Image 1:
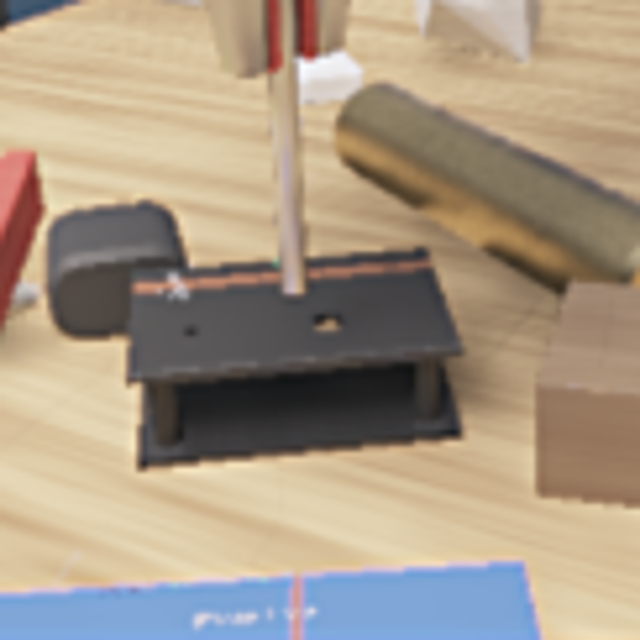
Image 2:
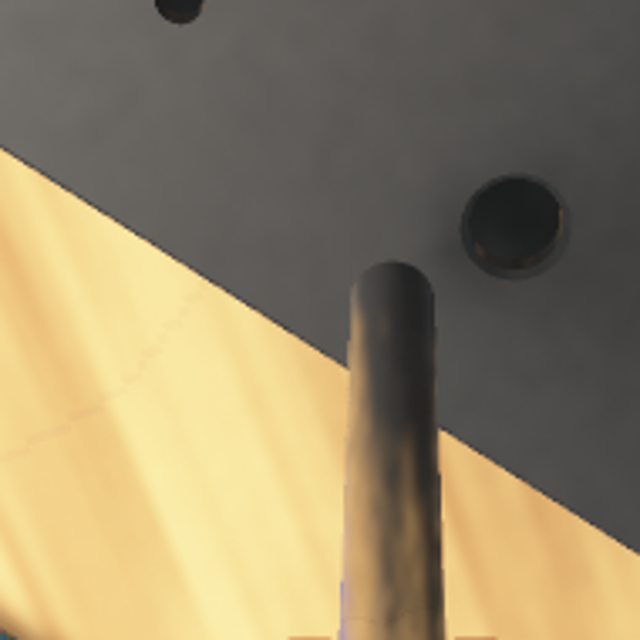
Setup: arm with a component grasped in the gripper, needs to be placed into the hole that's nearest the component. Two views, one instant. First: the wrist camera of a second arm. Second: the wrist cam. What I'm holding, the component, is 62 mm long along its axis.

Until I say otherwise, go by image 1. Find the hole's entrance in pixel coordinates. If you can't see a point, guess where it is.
(328, 319)
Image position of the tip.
(294, 291)
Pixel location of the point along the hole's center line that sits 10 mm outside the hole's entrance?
(325, 267)
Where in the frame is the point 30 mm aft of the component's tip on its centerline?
(285, 122)
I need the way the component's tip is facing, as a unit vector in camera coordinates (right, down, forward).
[0.01, 0.90, 0.44]
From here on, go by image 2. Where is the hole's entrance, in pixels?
(516, 227)
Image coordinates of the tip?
(392, 296)
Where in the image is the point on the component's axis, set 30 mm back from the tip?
(392, 560)
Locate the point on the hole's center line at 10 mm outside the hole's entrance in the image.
(523, 293)
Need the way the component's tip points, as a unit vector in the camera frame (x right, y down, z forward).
[0.00, -0.59, 0.81]
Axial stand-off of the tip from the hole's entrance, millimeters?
8.4 mm
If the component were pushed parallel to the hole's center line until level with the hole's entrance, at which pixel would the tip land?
(392, 241)
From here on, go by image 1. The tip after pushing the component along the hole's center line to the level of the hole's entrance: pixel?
(297, 335)
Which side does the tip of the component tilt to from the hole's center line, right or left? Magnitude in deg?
Left, 1°
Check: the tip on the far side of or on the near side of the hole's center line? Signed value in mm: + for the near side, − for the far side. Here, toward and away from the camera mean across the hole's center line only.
5.1
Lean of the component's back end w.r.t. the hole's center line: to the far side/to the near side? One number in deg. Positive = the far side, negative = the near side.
-1
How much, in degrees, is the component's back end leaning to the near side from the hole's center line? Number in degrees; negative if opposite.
1
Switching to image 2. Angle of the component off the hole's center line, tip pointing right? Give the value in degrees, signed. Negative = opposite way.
0
